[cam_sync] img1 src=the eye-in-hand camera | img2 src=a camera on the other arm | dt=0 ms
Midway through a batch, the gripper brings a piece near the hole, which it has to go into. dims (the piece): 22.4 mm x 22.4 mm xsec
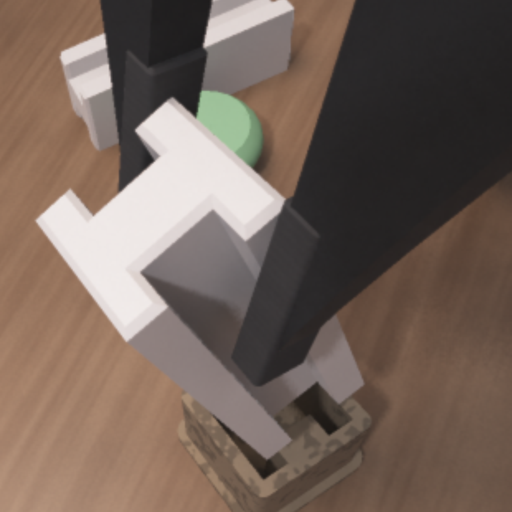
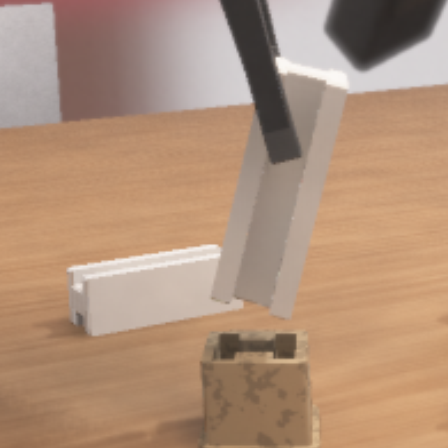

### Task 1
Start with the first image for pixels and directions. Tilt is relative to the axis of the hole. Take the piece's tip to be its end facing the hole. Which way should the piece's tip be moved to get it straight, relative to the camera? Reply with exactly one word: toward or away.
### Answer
toward
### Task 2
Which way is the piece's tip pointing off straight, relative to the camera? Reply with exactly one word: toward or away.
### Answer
away
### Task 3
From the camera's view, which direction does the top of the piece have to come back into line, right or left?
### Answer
Right
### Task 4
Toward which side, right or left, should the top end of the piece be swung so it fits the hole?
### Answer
right
